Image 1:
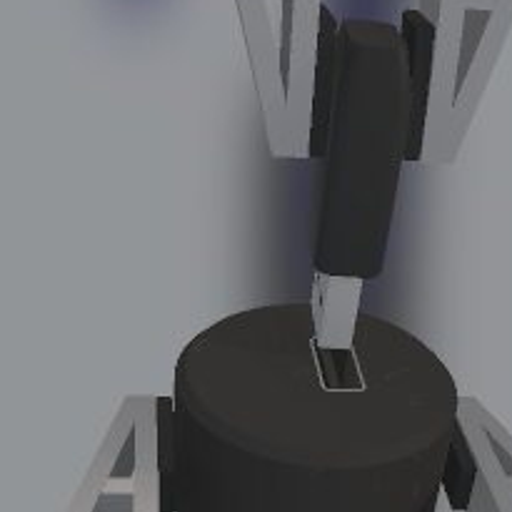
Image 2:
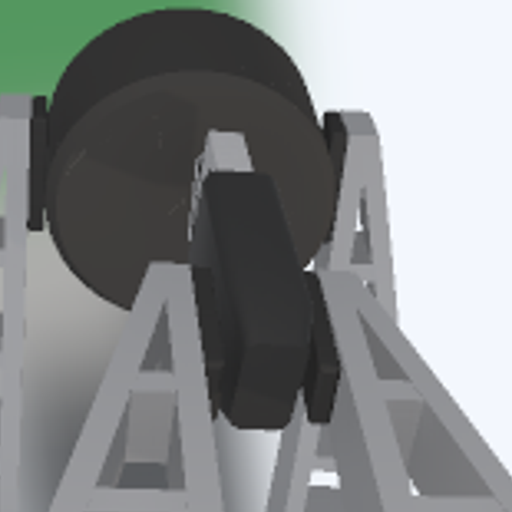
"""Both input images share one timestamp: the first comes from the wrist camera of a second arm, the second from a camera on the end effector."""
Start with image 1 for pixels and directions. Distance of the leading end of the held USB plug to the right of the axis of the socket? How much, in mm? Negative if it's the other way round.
-1.6
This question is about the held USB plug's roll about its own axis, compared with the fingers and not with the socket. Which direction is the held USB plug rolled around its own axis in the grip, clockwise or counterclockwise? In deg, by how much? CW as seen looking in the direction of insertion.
Clockwise, 3°
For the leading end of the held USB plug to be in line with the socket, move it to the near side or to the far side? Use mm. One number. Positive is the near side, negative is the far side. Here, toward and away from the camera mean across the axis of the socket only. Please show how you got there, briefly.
Image 1: tip at (329,325), socket at (336,363)
Image 2: tip at (218,171), socket at (214,199)
Let g be the gap along the axis, d the offset away from image 1's camera, and s the offset to the right in image 1
s ≈ -1.6 mm
In image 1 it looks 5.1 mm out along the axis: 0.85 g + 0.53 d = 5.1
In image 2 it looks -3.4 mm out along the axis: 0.52 g - 0.76 d + 0.38 s = -3.4
Solving: g = 2.6 mm, d = 5.5 mm
Answer: 5.5
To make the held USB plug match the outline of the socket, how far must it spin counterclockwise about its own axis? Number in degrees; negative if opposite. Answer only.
3
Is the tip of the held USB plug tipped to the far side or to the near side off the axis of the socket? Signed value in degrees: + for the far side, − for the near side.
1
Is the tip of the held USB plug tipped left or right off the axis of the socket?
Left
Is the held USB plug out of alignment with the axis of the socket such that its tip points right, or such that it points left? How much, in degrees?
Left, 3°
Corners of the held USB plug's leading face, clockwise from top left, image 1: (310,302), (341,304), (350,350), (317,348)
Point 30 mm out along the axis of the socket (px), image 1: (360,156)
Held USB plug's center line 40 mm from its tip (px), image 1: (372,49)
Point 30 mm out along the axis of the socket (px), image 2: (237,336)
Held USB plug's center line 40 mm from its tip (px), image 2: (265,374)
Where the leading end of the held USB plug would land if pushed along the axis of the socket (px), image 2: (216,161)
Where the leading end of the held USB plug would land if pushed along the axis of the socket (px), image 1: (328,341)
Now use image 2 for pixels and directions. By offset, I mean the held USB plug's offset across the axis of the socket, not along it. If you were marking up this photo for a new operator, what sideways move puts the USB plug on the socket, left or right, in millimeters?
Left, 1.1 mm
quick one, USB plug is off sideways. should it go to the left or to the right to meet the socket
to the left
